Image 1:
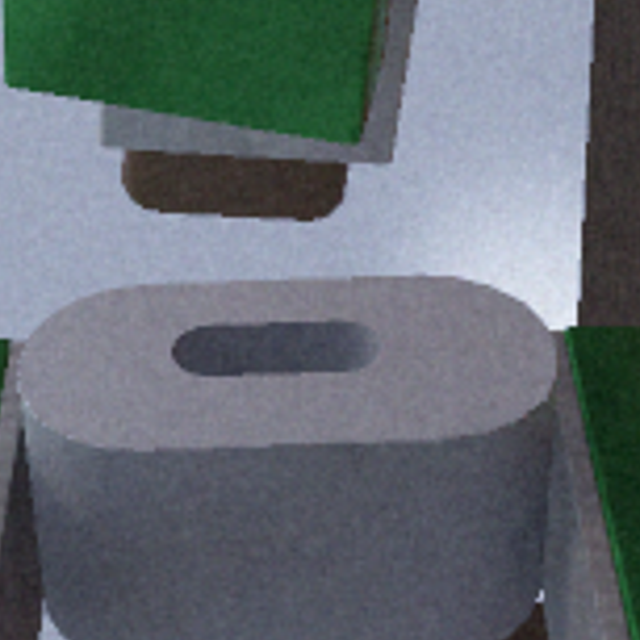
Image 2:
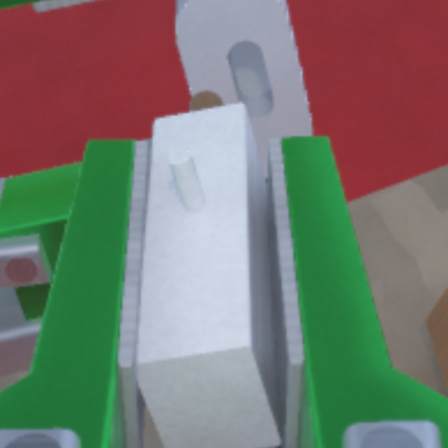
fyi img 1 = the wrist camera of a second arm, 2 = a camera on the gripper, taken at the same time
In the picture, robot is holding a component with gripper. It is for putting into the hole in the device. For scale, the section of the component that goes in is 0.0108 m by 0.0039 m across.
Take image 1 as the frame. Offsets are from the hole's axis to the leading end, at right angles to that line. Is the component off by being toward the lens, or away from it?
Toward the lens, 5 mm.
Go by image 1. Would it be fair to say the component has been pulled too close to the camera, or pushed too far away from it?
pulled
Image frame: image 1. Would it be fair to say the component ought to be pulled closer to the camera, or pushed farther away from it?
pushed
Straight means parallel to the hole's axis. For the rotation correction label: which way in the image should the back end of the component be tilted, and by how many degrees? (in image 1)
Left, 6.5°
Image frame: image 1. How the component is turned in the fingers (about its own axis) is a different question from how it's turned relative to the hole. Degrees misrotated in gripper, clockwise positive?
-13.0°
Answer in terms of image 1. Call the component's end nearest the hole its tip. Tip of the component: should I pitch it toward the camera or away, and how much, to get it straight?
Toward, 3.0°
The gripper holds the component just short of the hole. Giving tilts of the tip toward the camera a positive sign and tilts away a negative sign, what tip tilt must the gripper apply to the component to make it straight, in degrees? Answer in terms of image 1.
+3.0°
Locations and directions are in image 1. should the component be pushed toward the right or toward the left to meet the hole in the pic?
toward the right
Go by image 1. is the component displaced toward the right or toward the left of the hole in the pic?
toward the left
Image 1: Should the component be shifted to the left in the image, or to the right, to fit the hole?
It should be shifted to the right.
